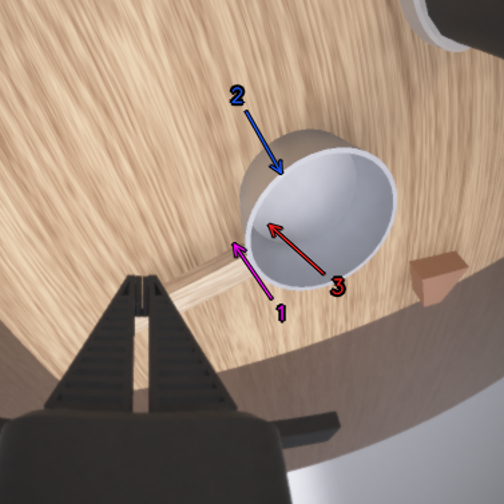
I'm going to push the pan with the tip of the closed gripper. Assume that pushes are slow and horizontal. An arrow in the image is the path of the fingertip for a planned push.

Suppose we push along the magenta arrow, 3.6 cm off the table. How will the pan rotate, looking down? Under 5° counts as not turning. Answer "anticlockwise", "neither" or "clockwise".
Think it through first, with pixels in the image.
The push goes from (271, 298) to (234, 244).
In the image, it goes mostly up.
The center of mass is at (299, 211). Projected to the push's height, it's at (307, 224).
The push's line passes left of the center of mass.
Pushing up, left of the center of mass, turns it clockwise.
Answer: clockwise
